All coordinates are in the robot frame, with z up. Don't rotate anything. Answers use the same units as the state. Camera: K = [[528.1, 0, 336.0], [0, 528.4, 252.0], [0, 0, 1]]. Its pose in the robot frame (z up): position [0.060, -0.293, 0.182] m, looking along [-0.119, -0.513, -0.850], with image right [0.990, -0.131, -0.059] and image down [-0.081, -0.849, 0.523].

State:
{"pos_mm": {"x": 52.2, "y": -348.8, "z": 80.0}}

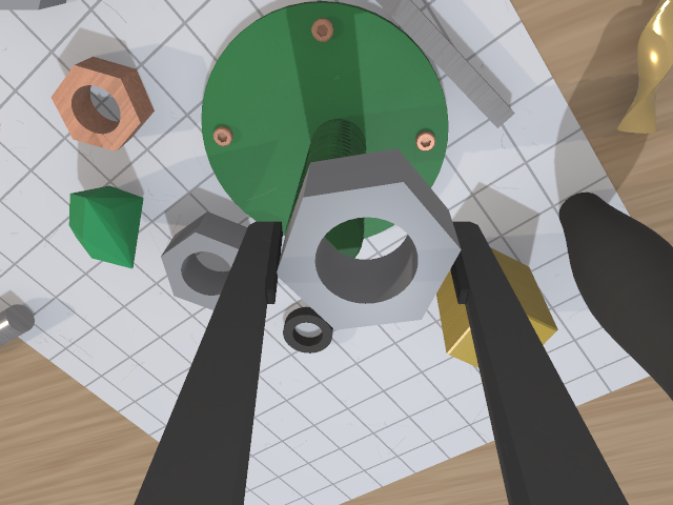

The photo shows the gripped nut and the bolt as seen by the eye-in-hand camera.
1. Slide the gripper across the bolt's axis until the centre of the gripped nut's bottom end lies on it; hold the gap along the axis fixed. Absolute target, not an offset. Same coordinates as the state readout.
{"x": 41.0, "y": -356.5, "z": 80.0}
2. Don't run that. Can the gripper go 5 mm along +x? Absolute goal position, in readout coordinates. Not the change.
{"x": 57.2, "y": -348.8, "z": 80.0}
